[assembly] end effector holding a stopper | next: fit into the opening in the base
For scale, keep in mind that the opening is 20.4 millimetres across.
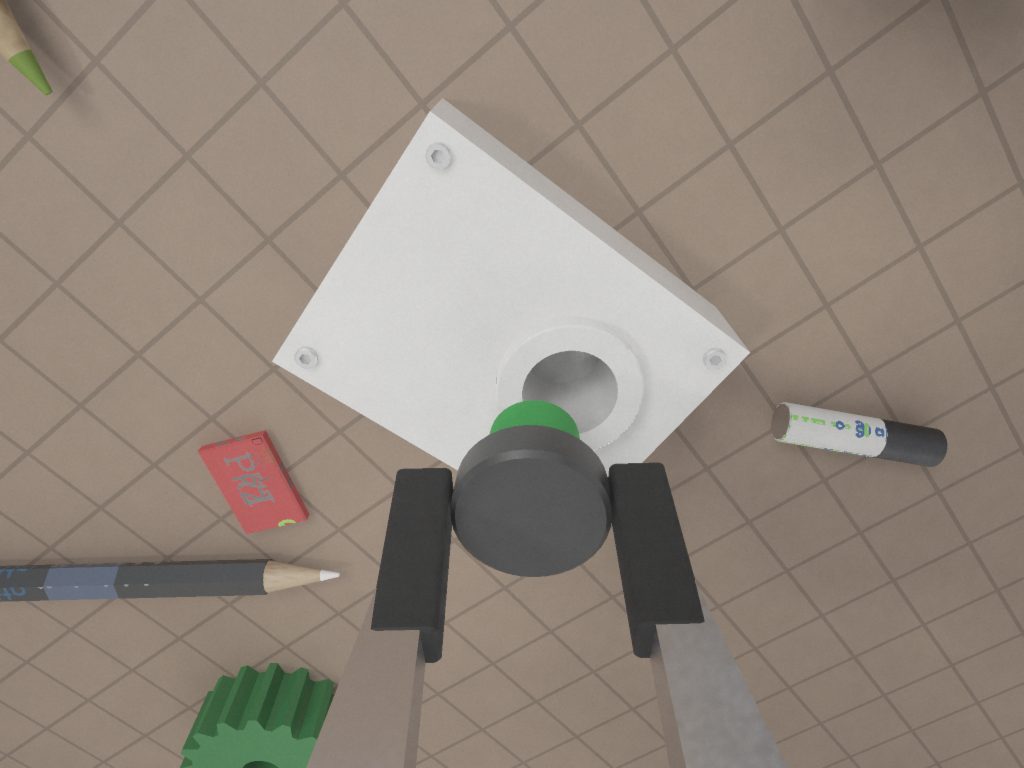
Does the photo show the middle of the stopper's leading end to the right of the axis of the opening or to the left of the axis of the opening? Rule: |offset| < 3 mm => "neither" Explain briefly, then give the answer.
Leading end at (534, 439), opening at (569, 394)
Gap along the axis ≈ 9.0 mm
Pushed straight in, it lands at (533, 416)
Its miss has a component of 39.3 px left
Scale that way ≈ 4.66 px/mm
Offset = 39.3 / 4.66 = 8.4 mm
So: Left
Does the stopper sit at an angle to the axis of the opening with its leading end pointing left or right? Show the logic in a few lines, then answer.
Leading end at (534, 439)
20 mm back along its center line: (531, 500)
If it were straight, that would be at (538, 499)
The difference has a component of 7.3 px left
At about 5.59 px/mm, that's 7.3 / 5.59 = 1.3 mm
Its back end leans asin(1.3 / 20) = 4° that way, so its leading end points right
So: Right
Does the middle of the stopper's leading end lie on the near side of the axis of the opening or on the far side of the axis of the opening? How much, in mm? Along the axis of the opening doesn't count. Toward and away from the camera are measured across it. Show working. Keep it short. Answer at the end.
Leading end at (534, 439), opening at (569, 394)
Gap along the axis ≈ 9.0 mm
Pushed straight in, it lands at (533, 416)
Its miss has a component of 18.3 px to the far side
Scale that way ≈ 4.05 px/mm
Offset = 18.3 / 4.05 = 4.5 mm
So: Far side, 4.5 mm
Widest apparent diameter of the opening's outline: 96 px
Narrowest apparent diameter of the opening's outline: 83 px
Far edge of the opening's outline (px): (574, 434)
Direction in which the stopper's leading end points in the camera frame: [0.06, -0.48, 0.88]
